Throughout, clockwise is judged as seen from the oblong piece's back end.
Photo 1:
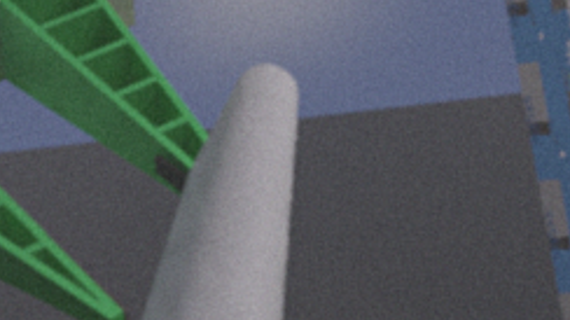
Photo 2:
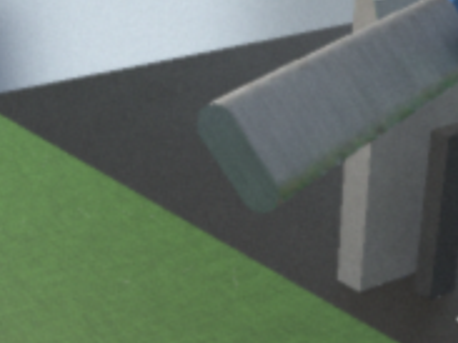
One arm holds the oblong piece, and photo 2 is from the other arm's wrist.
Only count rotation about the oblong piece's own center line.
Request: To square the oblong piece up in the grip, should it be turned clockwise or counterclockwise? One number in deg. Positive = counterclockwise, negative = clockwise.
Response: 25
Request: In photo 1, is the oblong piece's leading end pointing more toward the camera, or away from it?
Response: Away
